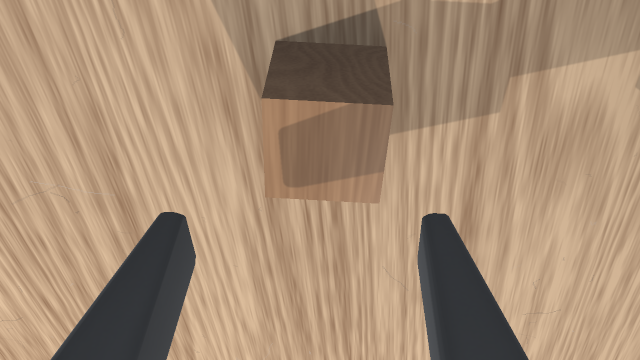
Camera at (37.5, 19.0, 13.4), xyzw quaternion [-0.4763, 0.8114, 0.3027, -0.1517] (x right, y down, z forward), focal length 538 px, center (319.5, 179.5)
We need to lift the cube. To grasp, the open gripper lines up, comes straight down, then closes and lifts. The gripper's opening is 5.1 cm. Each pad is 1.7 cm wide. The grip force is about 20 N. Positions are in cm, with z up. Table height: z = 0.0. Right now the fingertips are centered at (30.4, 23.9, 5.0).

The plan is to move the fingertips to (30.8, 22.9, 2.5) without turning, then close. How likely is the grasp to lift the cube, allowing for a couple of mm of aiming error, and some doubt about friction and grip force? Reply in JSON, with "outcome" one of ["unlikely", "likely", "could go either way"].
{"outcome": "likely"}
